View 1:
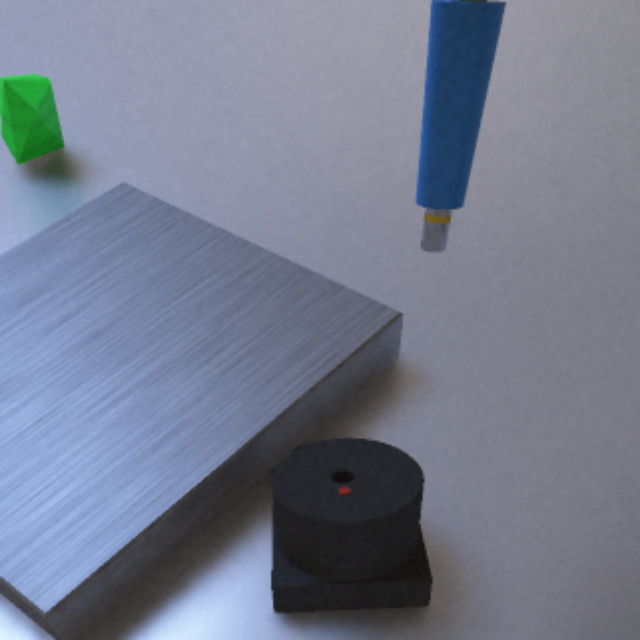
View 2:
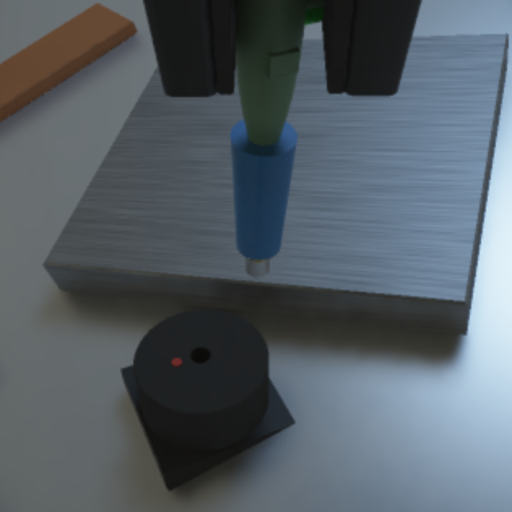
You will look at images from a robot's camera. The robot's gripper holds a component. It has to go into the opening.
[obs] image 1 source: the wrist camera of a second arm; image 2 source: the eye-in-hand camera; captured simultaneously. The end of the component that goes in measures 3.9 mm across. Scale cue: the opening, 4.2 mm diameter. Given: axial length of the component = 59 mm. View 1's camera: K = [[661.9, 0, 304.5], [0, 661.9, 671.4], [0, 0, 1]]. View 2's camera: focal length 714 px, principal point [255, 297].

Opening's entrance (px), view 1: [342, 476]
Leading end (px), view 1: [433, 248]
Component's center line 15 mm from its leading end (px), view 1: [451, 119]
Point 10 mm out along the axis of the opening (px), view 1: [342, 424]
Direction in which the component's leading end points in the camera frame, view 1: [-0.02, 0.68, 0.74]
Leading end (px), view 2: [257, 269]
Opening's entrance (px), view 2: [200, 354]
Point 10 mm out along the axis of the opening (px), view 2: [196, 322]
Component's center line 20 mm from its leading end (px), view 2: [262, 171]
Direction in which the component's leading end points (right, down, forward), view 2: [-0.03, 0.66, 0.75]
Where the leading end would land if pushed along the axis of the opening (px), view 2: [259, 393]
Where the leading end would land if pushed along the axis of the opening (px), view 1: [414, 452]
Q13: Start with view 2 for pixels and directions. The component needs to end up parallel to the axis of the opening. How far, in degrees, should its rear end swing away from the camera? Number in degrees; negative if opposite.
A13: +3
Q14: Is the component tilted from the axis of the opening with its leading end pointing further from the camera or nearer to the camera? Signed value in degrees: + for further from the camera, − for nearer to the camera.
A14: +3
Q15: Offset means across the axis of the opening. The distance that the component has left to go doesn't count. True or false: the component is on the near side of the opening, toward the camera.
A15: True
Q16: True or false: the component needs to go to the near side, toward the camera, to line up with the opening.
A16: False
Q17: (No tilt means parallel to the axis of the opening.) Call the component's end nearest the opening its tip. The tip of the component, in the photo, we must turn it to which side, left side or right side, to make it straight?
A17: right
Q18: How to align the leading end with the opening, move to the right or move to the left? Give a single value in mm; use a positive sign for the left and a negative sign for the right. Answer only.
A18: +11.2
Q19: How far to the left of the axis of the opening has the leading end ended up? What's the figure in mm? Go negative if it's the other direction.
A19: -11.2
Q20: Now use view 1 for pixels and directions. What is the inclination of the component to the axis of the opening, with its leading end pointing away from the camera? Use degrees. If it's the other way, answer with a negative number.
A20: -2
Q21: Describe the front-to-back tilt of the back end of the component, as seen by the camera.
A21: Leaning away from the camera
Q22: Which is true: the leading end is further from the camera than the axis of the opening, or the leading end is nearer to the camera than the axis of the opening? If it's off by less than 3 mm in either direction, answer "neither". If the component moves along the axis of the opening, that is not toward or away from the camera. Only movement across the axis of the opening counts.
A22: Further
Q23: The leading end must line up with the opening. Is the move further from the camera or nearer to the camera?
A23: Nearer
